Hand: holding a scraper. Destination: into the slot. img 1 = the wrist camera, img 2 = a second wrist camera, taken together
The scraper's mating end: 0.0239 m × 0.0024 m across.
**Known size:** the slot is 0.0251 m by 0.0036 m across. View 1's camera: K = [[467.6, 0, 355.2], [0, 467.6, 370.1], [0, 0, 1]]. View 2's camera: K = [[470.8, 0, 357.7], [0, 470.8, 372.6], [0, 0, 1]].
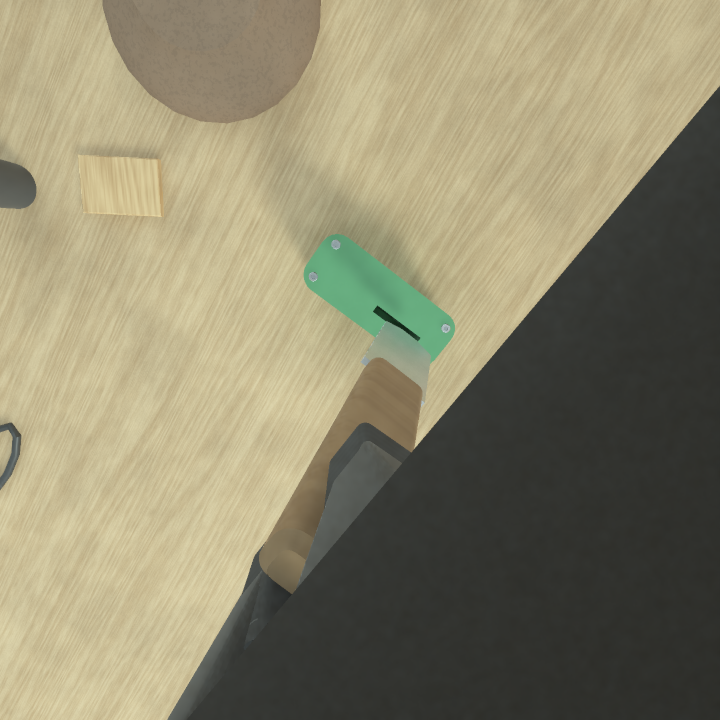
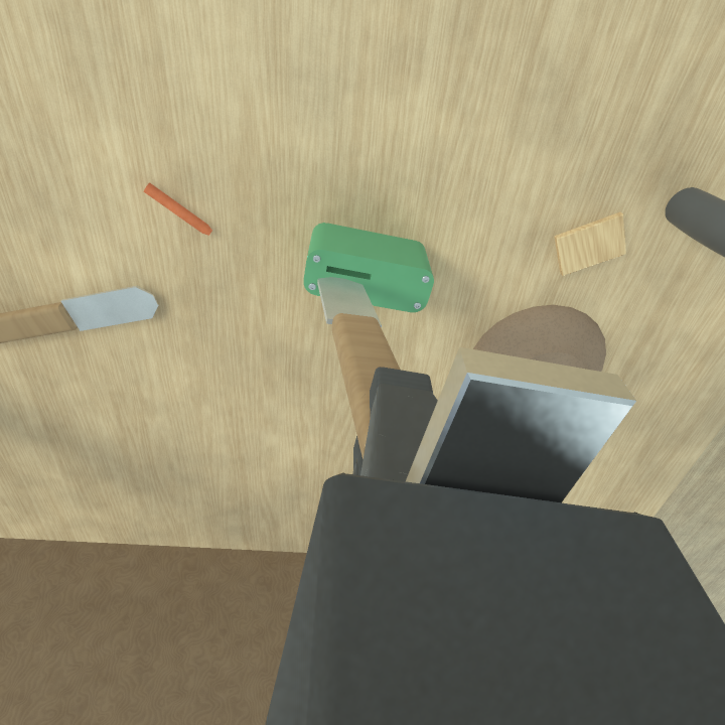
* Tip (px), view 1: (408, 335)
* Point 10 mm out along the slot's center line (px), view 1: (398, 328)
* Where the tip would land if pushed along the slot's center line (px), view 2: (339, 271)
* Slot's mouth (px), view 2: (348, 272)
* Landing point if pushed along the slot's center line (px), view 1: (406, 331)

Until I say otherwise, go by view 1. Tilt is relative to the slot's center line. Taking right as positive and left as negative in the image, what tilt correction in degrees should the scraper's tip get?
-11°

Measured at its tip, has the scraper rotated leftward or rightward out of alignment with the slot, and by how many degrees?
Rightward, 11°
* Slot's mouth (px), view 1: (396, 324)
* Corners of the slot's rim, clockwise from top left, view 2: (327, 265), (371, 274), (370, 279), (326, 271)
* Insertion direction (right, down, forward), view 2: [0.00, -0.60, 0.80]
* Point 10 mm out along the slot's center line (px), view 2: (348, 280)
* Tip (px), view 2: (338, 278)

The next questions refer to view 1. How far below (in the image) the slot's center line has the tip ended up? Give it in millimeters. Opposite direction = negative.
3.3

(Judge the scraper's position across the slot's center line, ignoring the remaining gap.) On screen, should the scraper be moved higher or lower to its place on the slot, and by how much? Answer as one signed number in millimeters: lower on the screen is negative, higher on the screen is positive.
+3.3 mm

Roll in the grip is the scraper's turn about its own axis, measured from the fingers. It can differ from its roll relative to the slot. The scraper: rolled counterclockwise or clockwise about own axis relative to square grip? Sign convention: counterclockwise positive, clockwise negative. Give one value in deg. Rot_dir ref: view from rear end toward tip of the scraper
-1

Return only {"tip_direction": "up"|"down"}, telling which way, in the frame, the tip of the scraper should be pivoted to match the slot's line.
{"tip_direction": "down"}
